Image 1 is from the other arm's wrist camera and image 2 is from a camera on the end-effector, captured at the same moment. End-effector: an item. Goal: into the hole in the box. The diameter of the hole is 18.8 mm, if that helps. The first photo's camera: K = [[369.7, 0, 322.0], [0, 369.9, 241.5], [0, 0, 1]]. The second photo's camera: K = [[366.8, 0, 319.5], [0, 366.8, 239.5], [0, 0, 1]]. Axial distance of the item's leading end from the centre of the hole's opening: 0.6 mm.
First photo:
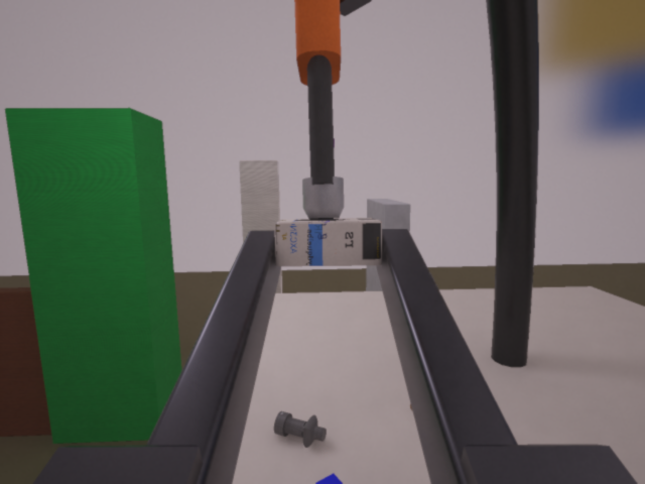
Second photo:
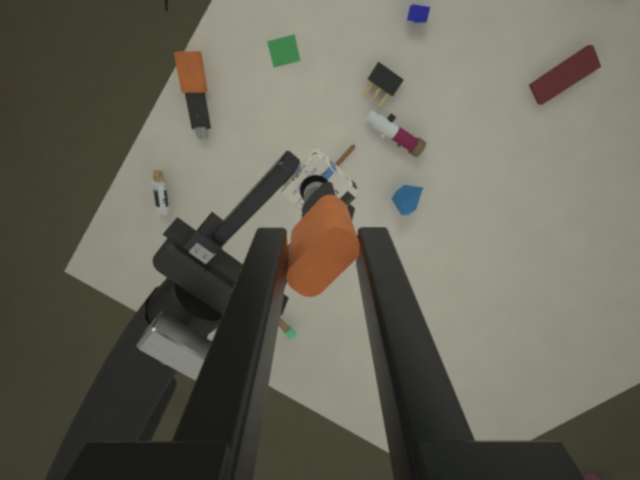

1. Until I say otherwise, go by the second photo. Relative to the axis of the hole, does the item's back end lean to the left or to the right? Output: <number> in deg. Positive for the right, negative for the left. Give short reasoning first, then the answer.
Tip at (316, 193)
50 mm back along its center line: (318, 218)
If it were straight, that would be at (315, 224)
The difference has a component of 3.0 px to the right
At about 1.92 px/mm, that's 3.0 / 1.92 = 1.6 mm
Its back end leans asin(1.6 / 50) = 2° that way, so its tip points to the left
=> 2
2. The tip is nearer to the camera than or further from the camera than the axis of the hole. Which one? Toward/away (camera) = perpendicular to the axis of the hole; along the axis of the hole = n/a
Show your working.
The second photo: tip at (316, 193), hole at (315, 190)
The first photo: tip at (323, 218), hole at (319, 219)
Let g be the gap along the axis, d the offset away from the second photo's camera, and s the offset to the right in the second photo
s ≈ 0.8 mm
In the second photo it looks 1.7 mm out along the axis: 0.32 g + 0.95 d - 0.01 s = 1.7
In the first photo it looks 0.6 mm out along the axis: 1.0 g - 0.03 d + 0.02 s = 0.6
Solving: g = 0.6 mm, d = 1.6 mm
=> Further
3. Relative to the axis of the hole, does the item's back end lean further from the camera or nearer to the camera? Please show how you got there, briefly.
Tip at (316, 193)
50 mm back along its center line: (318, 218)
If it were straight, that would be at (315, 224)
The difference has a component of 6.0 px nearer to the camera
At about 1.77 px/mm, that's 6.0 / 1.77 = 3.4 mm
Its back end leans asin(3.4 / 50) = 4° that way, so its tip points further from the camera
=> Nearer
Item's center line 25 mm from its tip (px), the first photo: (322, 155)
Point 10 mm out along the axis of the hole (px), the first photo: (319, 194)
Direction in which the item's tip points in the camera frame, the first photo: [0.03, 1.00, 0.03]
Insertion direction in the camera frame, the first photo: [0.01, 1.00, 0.10]
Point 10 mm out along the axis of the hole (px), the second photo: (315, 195)
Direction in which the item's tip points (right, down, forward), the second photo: [-0.03, -0.38, 0.93]
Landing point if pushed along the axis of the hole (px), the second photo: (316, 192)
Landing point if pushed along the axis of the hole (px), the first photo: (323, 219)
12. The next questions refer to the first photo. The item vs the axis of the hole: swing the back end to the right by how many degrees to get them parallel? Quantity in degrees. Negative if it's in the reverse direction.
1
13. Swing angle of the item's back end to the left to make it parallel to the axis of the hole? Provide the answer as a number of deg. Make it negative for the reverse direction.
-1
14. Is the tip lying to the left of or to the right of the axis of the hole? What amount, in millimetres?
Right, 1.6 mm
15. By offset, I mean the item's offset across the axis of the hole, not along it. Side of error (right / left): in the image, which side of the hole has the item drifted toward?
Right
